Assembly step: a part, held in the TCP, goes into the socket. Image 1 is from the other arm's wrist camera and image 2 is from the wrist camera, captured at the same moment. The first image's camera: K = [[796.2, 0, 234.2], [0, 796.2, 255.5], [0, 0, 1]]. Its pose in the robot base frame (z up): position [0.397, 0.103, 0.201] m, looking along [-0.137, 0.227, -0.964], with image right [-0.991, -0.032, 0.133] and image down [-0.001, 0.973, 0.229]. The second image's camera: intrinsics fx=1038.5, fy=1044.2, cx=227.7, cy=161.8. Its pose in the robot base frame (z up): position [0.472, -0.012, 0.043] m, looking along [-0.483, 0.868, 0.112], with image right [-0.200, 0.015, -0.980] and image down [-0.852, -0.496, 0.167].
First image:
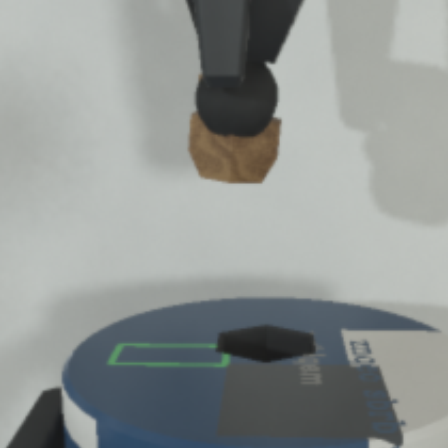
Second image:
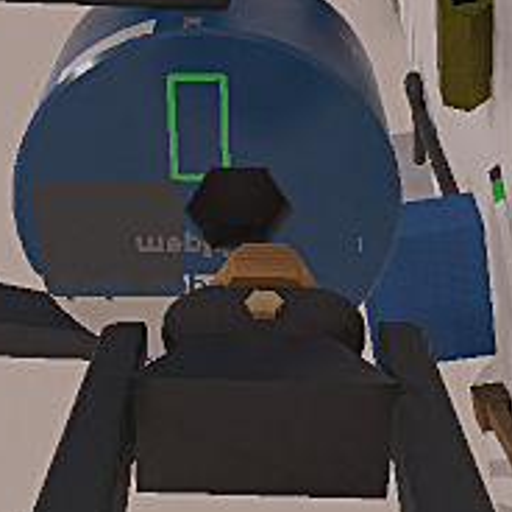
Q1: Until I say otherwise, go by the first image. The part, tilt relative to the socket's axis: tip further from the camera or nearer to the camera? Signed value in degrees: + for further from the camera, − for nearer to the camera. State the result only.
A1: 1
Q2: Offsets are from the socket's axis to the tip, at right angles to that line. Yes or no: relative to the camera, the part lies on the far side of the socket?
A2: Yes
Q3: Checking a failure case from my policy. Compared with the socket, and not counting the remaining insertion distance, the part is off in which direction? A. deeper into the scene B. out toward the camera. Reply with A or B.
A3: A
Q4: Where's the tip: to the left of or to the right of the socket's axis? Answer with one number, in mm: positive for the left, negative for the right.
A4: 6.2
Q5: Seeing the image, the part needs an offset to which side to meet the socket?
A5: The right
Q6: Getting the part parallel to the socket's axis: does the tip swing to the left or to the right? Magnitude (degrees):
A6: right, 5°
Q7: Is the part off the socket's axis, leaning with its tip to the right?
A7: no
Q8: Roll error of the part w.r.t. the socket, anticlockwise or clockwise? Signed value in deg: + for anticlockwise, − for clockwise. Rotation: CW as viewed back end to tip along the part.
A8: -1
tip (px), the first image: (232, 177)
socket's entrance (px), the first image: (266, 342)
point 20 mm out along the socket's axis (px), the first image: (266, 236)
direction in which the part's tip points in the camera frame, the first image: [-0.09, 0.96, 0.25]
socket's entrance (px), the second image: (239, 209)
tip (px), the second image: (264, 271)
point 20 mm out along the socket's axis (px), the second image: (237, 270)
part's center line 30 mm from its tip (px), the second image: (262, 414)
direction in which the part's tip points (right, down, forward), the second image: [0.04, -0.54, 0.84]
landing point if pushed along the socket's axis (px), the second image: (263, 179)
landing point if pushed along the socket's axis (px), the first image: (232, 333)
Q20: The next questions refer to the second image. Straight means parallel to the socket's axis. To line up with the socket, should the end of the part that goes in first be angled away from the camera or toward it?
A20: away
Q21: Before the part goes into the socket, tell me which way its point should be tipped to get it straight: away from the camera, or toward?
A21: Away
